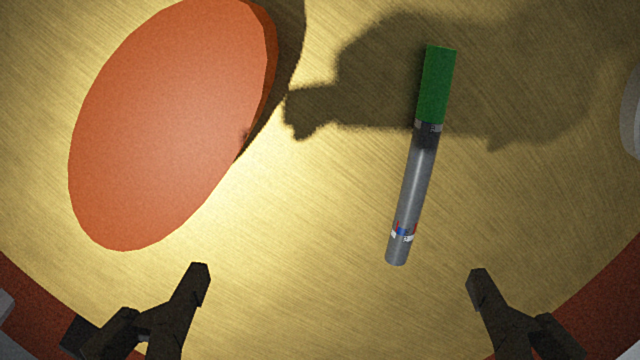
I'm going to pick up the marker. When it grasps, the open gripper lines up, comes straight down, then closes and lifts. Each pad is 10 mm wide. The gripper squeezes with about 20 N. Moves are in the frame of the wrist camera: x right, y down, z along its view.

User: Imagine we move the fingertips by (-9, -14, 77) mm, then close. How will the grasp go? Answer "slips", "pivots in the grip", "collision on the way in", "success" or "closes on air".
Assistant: collision on the way in

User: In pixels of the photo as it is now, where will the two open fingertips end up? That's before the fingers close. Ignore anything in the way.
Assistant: (234, 216) and (403, 222)
